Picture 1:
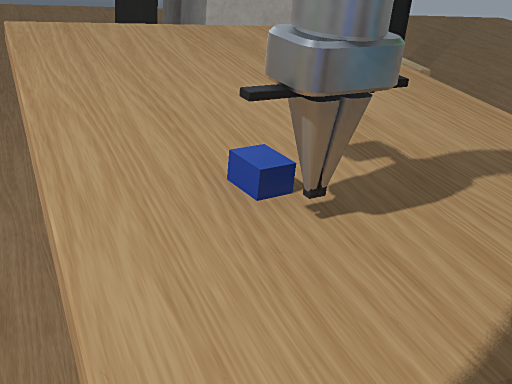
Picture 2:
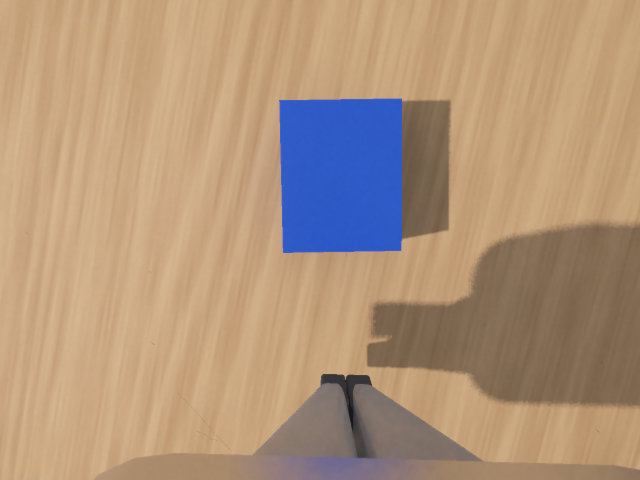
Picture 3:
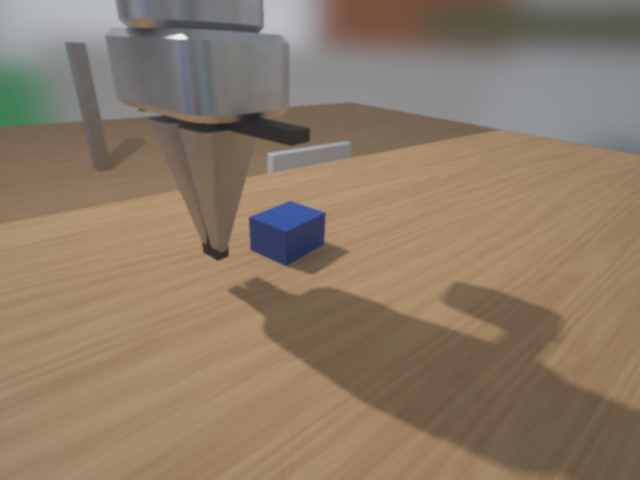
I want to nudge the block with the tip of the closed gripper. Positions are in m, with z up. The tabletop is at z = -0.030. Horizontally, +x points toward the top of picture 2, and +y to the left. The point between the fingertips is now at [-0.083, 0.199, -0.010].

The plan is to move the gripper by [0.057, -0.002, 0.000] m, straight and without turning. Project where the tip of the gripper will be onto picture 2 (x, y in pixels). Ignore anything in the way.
[354, 200]

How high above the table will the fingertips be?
0.021 m

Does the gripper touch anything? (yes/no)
yes

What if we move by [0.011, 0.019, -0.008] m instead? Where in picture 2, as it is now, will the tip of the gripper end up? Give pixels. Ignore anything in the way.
[283, 345]
